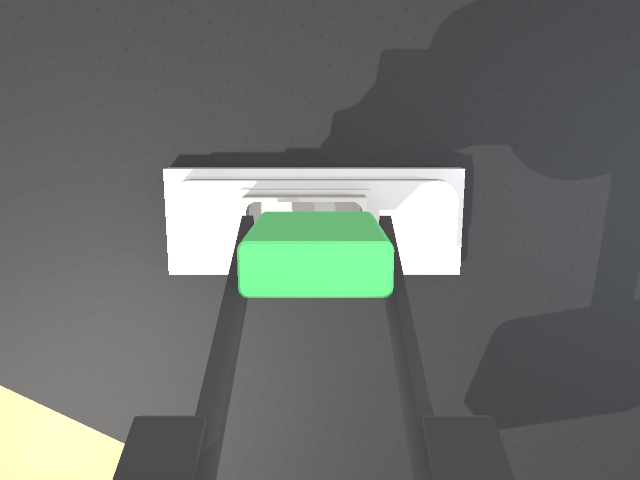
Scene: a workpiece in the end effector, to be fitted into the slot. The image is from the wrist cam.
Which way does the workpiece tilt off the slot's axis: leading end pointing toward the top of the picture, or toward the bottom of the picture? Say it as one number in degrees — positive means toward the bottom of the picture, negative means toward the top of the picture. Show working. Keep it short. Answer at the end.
Leading end at (316, 232)
50 mm back along its center line: (315, 266)
If it were straight, that would be at (315, 266)
The difference has a component of 0.0 px toward the bottom of the picture
At about 3.68 px/mm, that's 0.0 / 3.68 = 0.0 mm
Its tail end leans asin(0.0 / 50) = 0° that way
Final answer: 0

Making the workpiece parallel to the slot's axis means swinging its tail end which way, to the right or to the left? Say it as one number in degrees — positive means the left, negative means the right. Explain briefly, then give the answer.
Leading end at (316, 232)
50 mm back along its center line: (315, 266)
If it were straight, that would be at (315, 266)
The difference has a component of 0.0 px to the right
At about 3.79 px/mm, that's 0.0 / 3.79 = 0.0 mm
Its tail end leans asin(0.0 / 50) = 0° that way
Final answer: 0

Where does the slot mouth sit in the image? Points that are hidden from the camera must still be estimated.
(304, 226)

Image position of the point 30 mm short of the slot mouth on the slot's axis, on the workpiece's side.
(301, 241)

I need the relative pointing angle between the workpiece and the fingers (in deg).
22

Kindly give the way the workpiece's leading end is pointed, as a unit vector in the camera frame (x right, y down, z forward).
[0.00, -0.19, 0.98]

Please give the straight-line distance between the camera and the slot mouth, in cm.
20.1 cm

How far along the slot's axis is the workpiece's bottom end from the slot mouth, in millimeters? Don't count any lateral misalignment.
Hard to tell when looking along the axis: probably 1 to 22 mm. A look from the side would help.

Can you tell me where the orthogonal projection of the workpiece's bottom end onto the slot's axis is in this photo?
(303, 230)

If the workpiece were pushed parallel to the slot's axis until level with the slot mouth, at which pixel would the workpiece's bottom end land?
(317, 227)
